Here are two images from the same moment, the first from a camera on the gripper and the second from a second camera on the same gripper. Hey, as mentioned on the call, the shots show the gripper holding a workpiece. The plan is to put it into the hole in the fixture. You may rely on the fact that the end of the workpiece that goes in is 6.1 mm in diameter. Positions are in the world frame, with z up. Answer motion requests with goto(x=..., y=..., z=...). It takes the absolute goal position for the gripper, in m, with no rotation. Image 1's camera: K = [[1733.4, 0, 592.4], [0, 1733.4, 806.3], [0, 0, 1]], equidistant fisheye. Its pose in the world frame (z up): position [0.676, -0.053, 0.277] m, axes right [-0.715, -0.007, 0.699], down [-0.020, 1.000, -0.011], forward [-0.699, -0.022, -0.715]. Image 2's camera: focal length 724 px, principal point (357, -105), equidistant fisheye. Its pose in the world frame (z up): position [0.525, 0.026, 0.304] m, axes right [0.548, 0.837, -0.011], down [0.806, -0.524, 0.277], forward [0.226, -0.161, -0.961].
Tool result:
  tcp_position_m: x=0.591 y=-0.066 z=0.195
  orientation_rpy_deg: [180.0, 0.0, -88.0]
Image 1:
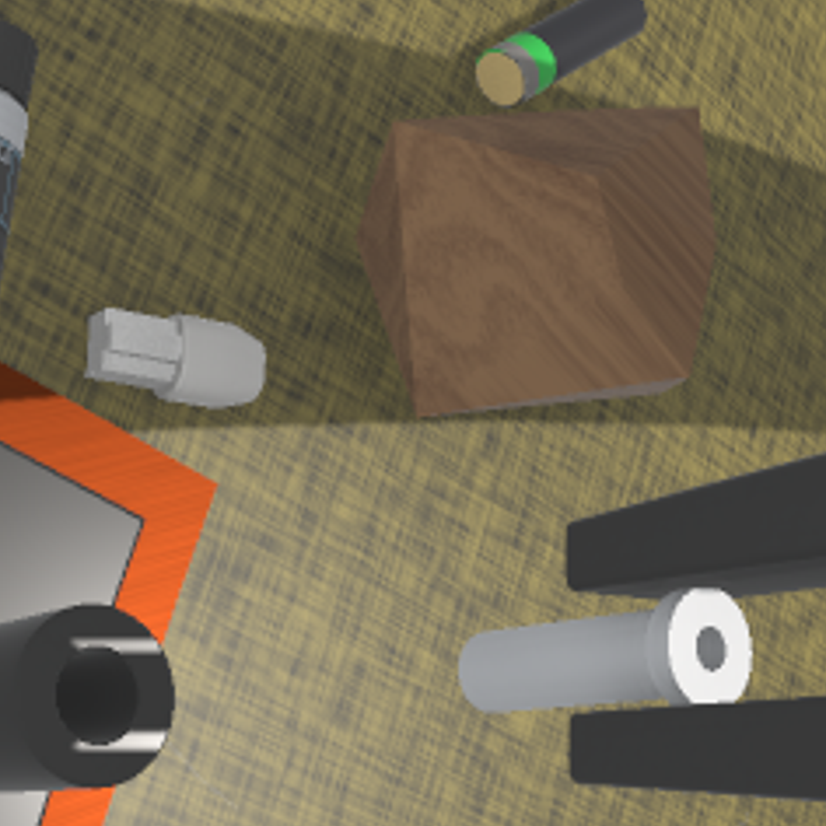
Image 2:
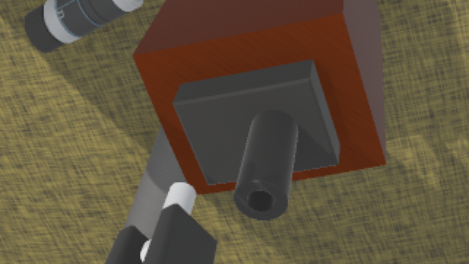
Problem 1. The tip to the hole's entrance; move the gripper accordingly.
goto(x=0.614, y=-0.064, z=0.176)

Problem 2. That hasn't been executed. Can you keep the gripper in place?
goto(x=0.591, y=-0.066, z=0.195)
